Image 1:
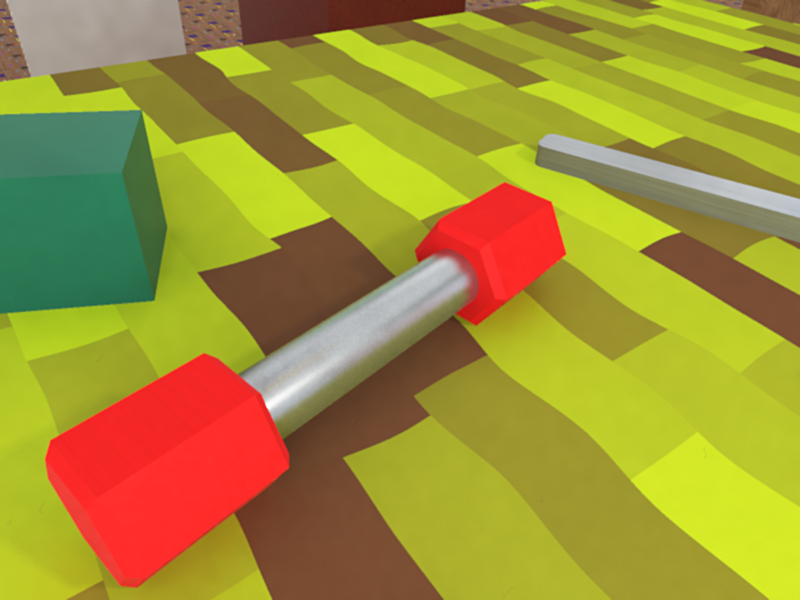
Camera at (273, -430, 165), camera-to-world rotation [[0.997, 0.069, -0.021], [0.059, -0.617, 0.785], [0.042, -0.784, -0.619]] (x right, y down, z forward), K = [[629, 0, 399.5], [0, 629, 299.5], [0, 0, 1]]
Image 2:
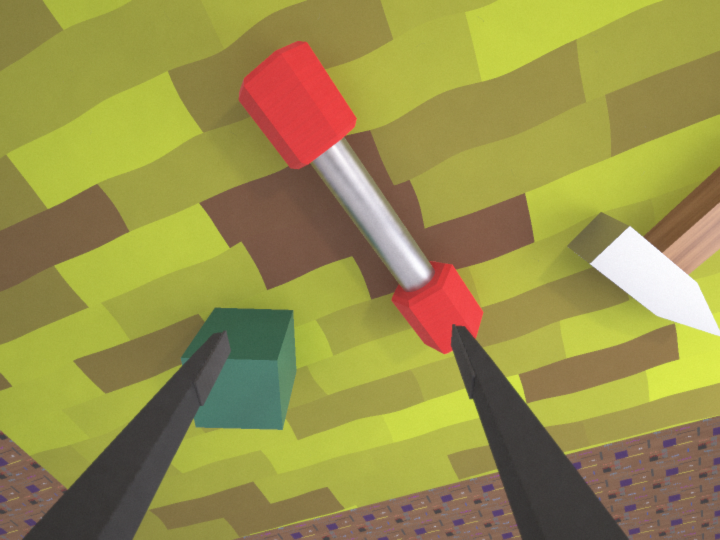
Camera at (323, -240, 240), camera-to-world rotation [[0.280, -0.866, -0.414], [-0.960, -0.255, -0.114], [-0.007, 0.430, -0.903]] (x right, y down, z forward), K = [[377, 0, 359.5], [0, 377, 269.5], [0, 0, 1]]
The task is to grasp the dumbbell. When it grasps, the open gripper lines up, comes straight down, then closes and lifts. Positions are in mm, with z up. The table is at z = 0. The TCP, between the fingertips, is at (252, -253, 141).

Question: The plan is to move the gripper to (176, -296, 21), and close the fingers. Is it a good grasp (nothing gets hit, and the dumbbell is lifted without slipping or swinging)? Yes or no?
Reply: No
